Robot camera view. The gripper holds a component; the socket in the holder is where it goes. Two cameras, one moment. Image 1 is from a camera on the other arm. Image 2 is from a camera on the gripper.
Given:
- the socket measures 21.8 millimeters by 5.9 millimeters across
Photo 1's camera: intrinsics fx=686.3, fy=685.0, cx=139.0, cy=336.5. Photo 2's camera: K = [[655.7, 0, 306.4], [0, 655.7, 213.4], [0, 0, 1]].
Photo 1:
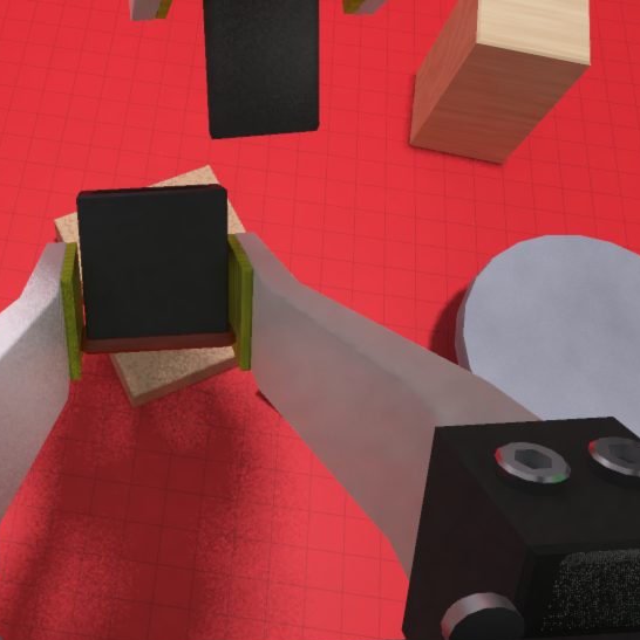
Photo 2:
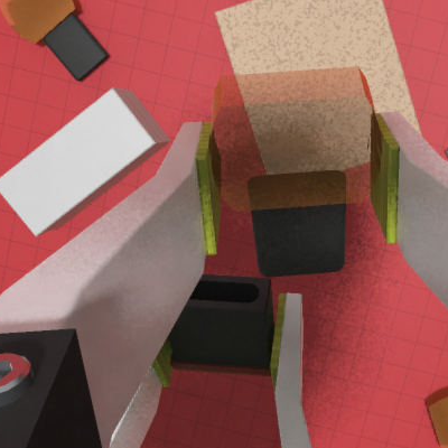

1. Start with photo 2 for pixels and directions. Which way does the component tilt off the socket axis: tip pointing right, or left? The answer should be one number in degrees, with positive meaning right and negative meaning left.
1

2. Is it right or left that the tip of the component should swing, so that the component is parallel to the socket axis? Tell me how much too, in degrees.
Left, 1°

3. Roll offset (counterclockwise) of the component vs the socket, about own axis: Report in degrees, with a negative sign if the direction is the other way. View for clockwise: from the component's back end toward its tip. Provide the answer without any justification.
9

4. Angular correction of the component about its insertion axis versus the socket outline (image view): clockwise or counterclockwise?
clockwise

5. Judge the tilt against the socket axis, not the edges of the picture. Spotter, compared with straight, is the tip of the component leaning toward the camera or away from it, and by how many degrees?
Toward the camera, 2°
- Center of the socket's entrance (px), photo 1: (150,189)
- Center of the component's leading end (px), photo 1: (264,135)
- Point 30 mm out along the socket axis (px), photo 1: (142,7)
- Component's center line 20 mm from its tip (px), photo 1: (261,15)
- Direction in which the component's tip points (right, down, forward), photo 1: [0.08, 0.96, 0.28]
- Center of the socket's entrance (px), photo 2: (215,291)
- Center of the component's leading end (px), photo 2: (301,267)
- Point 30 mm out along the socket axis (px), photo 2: (201,207)
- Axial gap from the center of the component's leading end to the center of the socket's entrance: 8.4 mm
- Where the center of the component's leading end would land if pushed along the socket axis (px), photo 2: (302,288)
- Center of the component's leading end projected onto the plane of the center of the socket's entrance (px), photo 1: (264,182)
